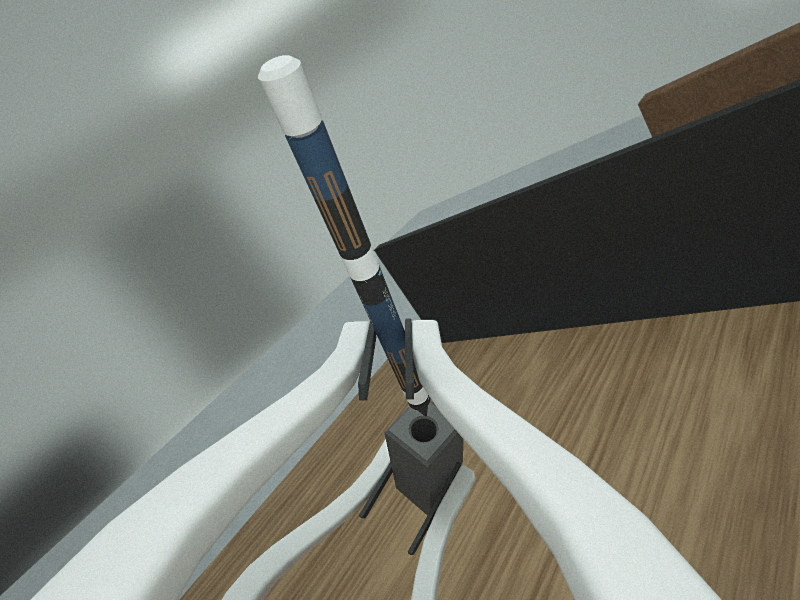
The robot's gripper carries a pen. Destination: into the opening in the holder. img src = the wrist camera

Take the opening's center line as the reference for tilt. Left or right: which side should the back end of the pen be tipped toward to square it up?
Right
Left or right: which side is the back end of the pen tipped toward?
Left
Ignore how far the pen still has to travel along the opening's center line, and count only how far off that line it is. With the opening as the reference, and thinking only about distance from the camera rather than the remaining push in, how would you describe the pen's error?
Closer to the camera than the target
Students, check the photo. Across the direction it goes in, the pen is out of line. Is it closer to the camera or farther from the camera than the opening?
Closer
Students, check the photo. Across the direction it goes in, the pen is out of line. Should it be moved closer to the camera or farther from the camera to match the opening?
Farther
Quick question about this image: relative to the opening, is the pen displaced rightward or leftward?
It's displaced rightward.
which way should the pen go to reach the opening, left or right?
left
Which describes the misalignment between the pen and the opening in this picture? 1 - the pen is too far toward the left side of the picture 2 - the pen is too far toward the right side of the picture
2
